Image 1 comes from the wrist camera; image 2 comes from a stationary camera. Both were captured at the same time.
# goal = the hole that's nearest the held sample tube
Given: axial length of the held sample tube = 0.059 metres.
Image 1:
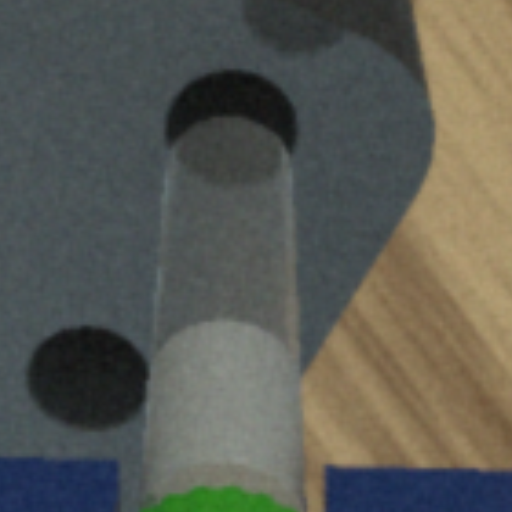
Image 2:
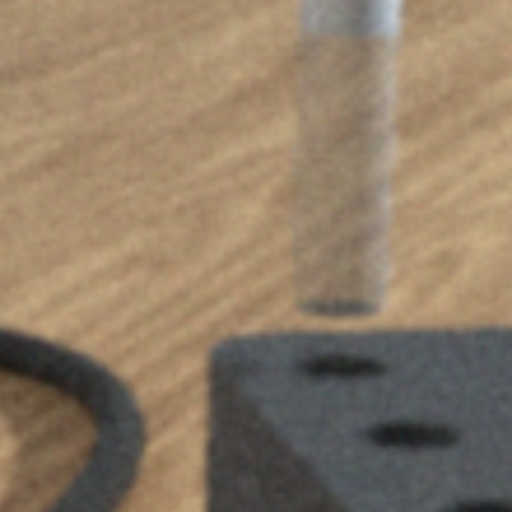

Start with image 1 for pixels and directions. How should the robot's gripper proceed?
It's lined up and straight, so guide it straight in.
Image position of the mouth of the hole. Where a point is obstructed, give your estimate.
x=232, y=129
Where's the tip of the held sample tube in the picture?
x=228, y=166
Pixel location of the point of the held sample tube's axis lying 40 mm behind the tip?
x=223, y=490
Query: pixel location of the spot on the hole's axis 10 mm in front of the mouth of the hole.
x=232, y=191
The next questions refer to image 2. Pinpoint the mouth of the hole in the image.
x=334, y=365
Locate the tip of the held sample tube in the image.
x=338, y=308
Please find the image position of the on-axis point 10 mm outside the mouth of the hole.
x=338, y=271
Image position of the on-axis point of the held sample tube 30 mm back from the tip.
x=349, y=20
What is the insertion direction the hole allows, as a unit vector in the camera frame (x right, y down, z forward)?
[-0.01, 0.97, 0.22]
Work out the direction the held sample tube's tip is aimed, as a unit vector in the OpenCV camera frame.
[-0.01, 0.97, 0.23]
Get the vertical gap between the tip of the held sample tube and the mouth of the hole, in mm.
6.2 mm
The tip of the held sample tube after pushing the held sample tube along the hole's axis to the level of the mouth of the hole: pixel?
x=336, y=366
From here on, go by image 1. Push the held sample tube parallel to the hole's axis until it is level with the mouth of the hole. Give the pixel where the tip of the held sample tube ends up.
x=228, y=128
